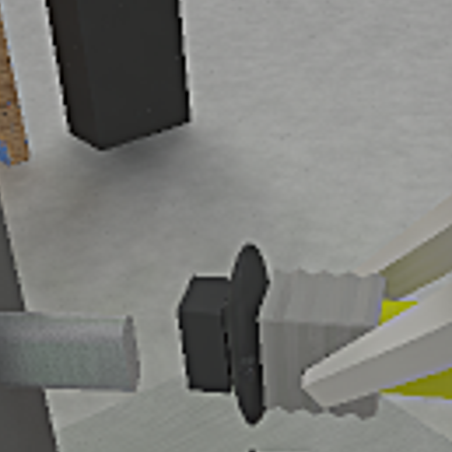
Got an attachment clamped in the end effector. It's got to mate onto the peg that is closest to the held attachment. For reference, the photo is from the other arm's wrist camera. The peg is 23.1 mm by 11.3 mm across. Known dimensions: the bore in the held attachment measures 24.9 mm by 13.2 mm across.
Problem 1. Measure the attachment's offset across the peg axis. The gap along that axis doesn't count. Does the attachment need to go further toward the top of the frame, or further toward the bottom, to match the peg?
Further toward the bottom

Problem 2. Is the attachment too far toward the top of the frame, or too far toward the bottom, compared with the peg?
Too far toward the top

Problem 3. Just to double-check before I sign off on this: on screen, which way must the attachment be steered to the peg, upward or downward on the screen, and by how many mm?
Downward, 6.3 mm

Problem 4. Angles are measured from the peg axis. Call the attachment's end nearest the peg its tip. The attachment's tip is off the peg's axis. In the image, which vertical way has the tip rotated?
Up

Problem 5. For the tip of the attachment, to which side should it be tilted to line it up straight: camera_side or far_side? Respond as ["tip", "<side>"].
["tip", "camera_side"]

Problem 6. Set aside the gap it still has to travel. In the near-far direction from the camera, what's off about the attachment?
It's too far from the camera.

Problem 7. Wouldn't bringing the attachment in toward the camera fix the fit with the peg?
Yes

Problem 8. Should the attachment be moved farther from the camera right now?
No
